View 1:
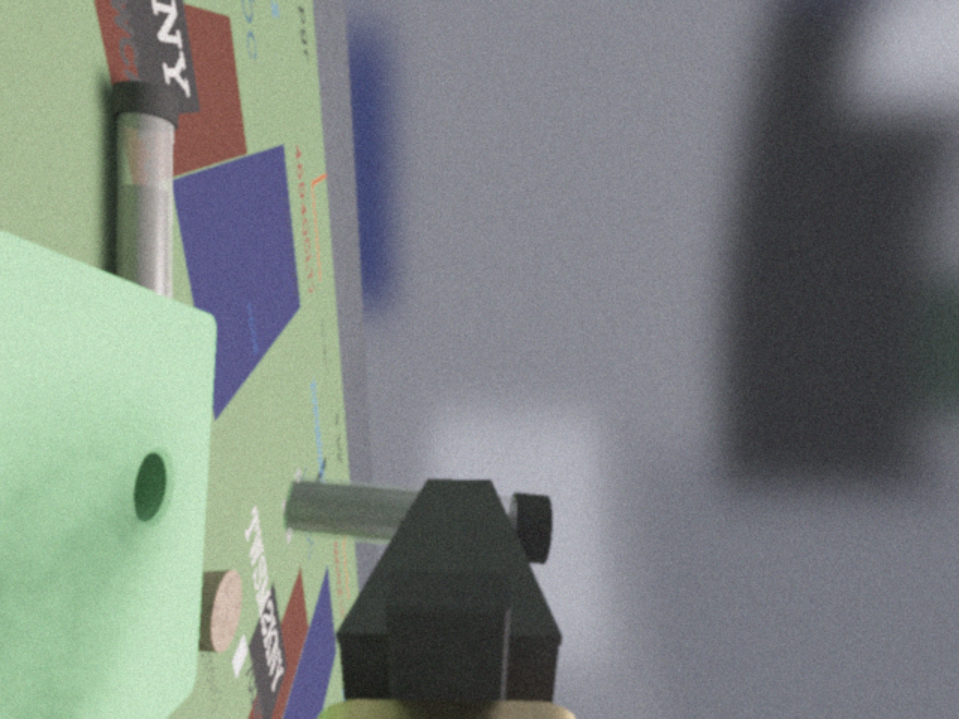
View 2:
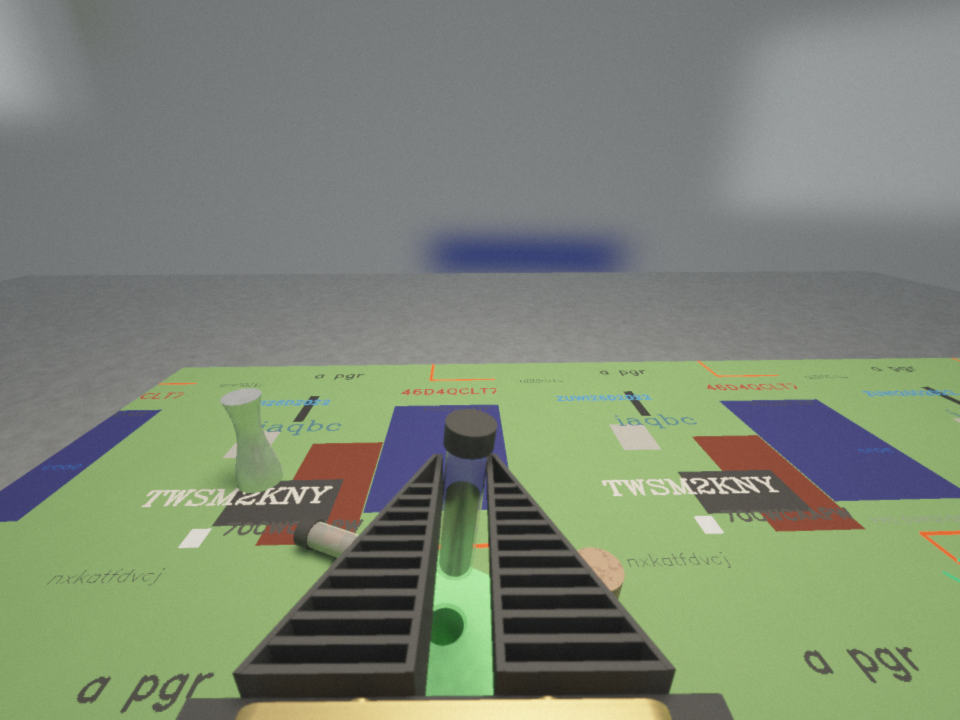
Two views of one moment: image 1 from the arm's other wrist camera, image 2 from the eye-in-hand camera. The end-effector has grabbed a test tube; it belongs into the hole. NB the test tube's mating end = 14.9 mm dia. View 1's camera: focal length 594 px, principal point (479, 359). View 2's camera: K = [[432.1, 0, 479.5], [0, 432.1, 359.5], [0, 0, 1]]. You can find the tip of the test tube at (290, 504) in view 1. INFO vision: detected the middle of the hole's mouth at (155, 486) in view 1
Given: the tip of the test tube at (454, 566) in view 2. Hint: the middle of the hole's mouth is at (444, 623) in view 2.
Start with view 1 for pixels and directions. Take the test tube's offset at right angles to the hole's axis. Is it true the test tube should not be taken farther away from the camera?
Yes

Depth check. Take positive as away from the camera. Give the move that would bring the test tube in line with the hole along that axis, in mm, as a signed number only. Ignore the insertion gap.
-3.0

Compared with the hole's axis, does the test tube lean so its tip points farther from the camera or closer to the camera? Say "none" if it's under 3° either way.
Closer

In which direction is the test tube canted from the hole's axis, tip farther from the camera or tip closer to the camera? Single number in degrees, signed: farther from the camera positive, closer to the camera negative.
-4

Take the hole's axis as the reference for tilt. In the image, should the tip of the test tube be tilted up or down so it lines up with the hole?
down

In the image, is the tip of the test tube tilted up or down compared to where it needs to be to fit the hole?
up
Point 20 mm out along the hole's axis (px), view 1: (235, 487)
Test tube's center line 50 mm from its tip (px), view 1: (481, 523)
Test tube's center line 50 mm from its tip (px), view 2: (466, 463)
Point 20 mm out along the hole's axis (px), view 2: (442, 590)
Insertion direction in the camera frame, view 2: [0.00, 0.92, 0.39]
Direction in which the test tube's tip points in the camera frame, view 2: [-0.11, 0.92, 0.38]
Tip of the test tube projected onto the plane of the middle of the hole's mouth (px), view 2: (455, 623)
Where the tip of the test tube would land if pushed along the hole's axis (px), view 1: (159, 503)
